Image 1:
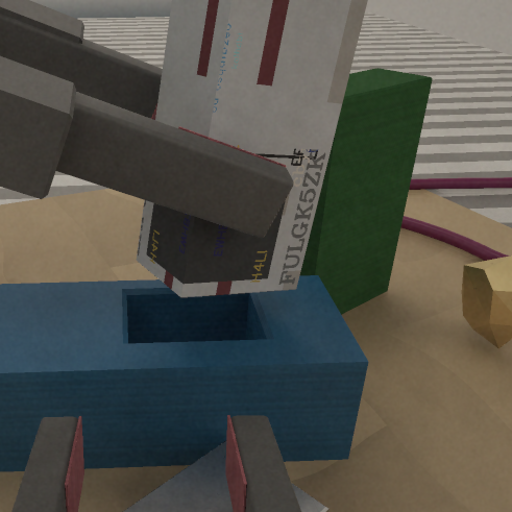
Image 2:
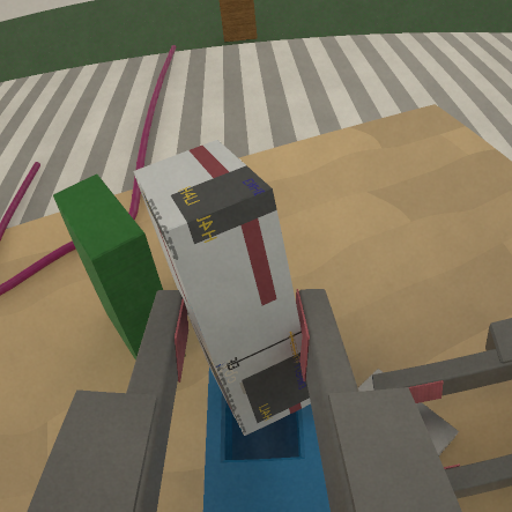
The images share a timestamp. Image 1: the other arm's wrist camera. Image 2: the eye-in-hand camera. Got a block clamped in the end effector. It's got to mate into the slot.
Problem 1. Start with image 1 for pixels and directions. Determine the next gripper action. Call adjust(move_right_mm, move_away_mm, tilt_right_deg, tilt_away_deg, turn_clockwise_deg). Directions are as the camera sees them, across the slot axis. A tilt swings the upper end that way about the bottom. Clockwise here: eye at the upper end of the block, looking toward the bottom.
adjust(-5.9, -1.1, -7, -8, 24)
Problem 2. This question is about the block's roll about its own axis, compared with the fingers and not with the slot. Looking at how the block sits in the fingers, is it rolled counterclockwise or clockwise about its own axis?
counterclockwise
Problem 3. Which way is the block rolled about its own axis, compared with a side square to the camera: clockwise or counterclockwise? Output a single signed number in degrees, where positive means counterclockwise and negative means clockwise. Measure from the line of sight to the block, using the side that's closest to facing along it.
36
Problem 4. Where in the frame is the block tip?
[215, 275]
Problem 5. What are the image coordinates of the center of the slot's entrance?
[193, 312]
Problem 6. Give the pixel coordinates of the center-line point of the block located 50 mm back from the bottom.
[249, 94]
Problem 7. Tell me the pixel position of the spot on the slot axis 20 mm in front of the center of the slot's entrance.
[195, 251]
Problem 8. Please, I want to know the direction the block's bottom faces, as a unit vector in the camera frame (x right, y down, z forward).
[-0.13, 0.91, 0.39]
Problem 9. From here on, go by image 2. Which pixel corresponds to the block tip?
[258, 382]
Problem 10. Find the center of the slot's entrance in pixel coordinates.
[261, 410]
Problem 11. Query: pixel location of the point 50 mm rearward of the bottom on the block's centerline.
[226, 282]
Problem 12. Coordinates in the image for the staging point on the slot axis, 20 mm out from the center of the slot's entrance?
[257, 386]
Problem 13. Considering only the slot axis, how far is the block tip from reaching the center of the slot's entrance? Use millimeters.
12.0 mm
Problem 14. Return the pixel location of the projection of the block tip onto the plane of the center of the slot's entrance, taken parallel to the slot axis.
[260, 397]
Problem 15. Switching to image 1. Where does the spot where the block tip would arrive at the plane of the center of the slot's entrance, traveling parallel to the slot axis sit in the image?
[213, 311]
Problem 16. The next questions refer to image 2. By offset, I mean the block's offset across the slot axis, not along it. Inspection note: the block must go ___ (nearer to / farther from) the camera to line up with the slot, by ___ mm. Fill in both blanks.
Nearer to, 6.0 mm
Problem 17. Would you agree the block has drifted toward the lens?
No
